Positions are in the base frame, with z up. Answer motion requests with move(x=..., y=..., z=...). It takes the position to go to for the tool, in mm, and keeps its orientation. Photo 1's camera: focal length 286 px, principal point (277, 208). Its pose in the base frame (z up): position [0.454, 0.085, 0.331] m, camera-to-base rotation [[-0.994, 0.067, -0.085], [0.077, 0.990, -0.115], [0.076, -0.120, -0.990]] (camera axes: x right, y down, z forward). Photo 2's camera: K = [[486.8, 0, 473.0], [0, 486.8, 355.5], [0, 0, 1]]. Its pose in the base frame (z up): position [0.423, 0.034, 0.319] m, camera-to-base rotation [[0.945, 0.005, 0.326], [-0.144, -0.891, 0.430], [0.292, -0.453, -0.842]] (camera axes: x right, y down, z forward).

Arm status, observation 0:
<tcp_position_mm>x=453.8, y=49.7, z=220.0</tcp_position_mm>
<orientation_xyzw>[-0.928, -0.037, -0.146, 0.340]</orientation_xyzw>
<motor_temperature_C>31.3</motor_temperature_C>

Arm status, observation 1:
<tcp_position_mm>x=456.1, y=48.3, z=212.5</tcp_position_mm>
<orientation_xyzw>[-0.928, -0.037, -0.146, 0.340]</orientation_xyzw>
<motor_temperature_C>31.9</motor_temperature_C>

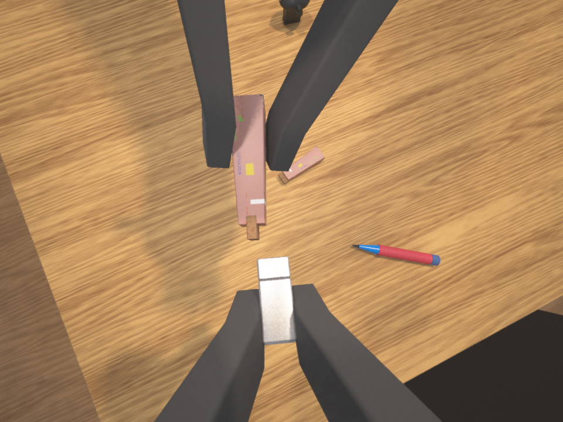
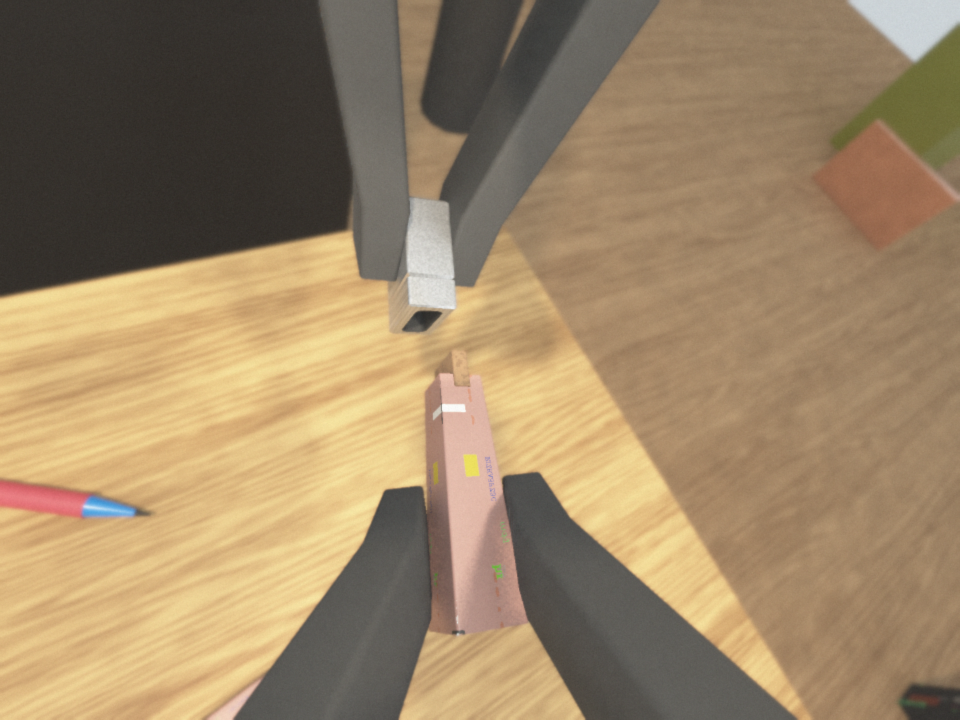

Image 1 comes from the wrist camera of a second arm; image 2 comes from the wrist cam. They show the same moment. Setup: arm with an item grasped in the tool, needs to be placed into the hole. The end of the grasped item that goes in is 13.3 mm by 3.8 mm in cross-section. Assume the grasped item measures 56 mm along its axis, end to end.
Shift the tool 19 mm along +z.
move(x=456.1, y=48.3, z=231.5)

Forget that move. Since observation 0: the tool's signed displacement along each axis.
x=2.3, y=-1.4, z=-7.5

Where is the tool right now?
x=456.1, y=48.3, z=212.5
